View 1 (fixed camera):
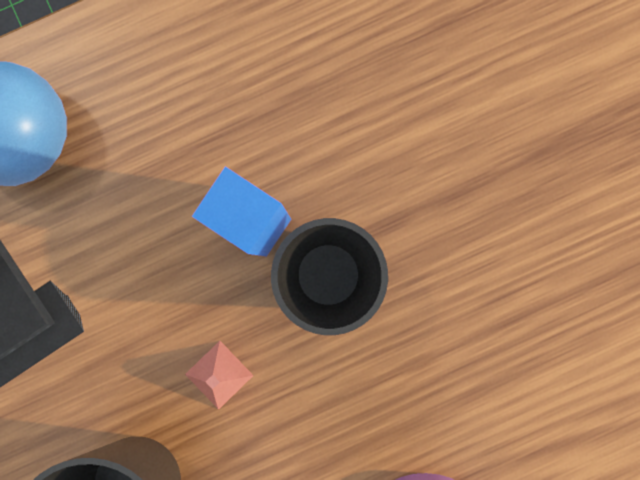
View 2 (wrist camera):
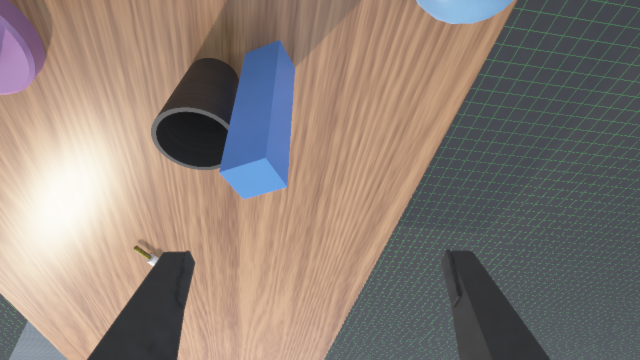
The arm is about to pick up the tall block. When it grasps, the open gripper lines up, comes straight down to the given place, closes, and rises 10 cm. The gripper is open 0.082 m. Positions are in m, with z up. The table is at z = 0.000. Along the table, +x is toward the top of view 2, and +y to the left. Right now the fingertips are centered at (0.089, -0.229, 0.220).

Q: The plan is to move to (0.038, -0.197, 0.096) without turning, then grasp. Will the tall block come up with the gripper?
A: Yes.

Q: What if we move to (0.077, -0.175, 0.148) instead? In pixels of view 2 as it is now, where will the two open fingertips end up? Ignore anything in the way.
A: (116, 135) and (290, 135)

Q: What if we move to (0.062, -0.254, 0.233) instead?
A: (273, 326) and (502, 325)
